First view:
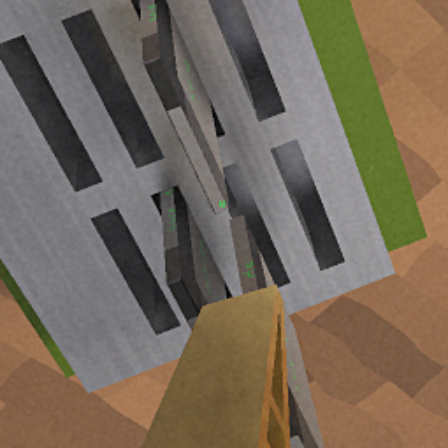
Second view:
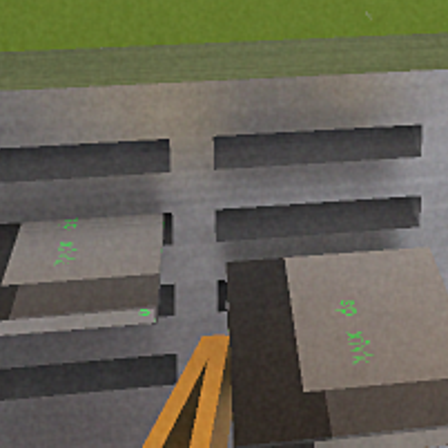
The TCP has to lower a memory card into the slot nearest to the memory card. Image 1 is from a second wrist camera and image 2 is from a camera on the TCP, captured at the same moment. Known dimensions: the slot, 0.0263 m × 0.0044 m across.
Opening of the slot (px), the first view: [252, 230]
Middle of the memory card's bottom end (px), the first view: [263, 276]
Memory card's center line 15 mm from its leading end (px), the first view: [280, 352]
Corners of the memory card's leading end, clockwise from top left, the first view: [229, 219], [243, 213], [295, 328], [282, 333]
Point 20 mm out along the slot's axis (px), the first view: [272, 320]
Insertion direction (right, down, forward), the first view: [-0.19, -0.42, 0.89]
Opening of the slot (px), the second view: [319, 218]
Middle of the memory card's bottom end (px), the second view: [329, 261]
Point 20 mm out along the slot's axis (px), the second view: [338, 304]
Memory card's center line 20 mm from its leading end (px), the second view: [351, 364]
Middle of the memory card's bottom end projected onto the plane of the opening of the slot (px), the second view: [319, 217]
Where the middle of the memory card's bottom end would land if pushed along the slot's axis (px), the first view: [253, 229]

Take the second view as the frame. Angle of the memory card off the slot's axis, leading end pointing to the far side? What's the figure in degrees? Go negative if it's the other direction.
0
